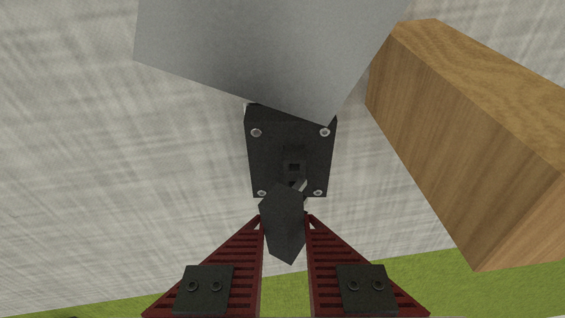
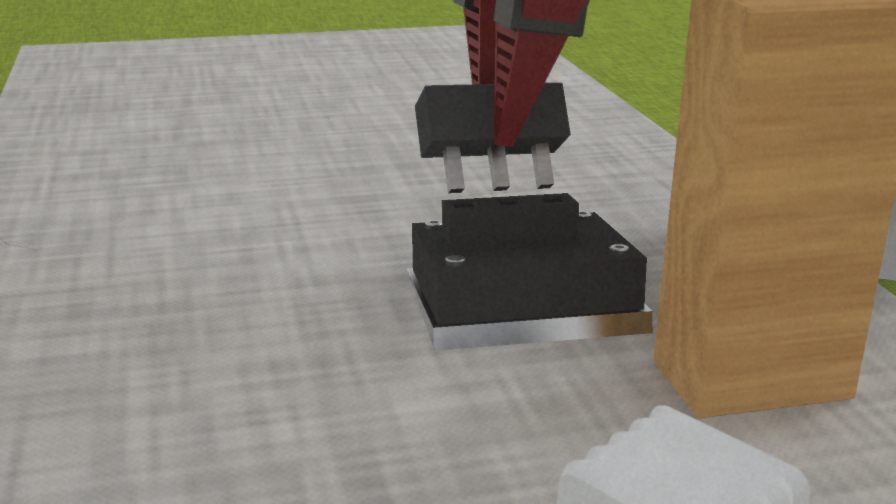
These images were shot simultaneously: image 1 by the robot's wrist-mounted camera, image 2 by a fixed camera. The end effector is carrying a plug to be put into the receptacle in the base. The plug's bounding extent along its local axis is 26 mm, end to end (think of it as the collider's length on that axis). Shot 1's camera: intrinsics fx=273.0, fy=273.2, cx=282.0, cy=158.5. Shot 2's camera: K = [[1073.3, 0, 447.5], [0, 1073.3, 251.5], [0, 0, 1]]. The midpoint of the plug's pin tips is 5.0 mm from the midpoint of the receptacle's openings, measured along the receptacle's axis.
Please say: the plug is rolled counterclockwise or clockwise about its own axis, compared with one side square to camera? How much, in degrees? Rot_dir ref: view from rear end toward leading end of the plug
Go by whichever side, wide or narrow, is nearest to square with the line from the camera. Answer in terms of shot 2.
counterclockwise, 18.4°
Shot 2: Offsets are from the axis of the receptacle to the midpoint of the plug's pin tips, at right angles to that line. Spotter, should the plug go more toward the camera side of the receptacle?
No
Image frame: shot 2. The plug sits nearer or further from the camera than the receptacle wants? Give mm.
Nearer, 6 mm.
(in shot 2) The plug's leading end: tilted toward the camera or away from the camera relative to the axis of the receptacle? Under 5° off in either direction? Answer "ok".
toward
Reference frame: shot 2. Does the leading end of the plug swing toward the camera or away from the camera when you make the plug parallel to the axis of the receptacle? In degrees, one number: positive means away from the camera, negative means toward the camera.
+31.5
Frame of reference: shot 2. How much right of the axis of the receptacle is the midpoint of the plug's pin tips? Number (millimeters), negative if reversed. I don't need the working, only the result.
-2
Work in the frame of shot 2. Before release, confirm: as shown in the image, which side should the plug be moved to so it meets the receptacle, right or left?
Right
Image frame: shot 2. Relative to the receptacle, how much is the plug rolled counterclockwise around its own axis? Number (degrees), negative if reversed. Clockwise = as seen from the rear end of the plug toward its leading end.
+5.2
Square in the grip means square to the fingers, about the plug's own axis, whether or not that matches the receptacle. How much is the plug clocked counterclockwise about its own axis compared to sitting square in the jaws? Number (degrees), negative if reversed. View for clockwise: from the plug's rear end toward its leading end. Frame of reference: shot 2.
+5.6
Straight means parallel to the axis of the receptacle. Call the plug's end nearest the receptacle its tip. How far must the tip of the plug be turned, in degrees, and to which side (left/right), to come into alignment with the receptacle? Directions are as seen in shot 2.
8.2 degrees, left
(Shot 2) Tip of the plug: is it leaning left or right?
Right.
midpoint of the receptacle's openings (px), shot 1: (294, 185)
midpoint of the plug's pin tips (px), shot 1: (304, 197)
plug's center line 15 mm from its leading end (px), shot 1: (288, 219)
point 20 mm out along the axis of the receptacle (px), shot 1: (295, 218)
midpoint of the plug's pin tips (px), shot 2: (501, 188)
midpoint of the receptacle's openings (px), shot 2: (509, 201)
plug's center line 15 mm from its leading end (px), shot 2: (493, 133)
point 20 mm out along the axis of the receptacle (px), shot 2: (510, 126)
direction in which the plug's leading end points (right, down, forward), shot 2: [0.12, 0.96, -0.24]
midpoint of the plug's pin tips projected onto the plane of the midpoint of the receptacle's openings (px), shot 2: (501, 207)
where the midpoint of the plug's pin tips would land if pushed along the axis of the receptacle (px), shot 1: (303, 190)
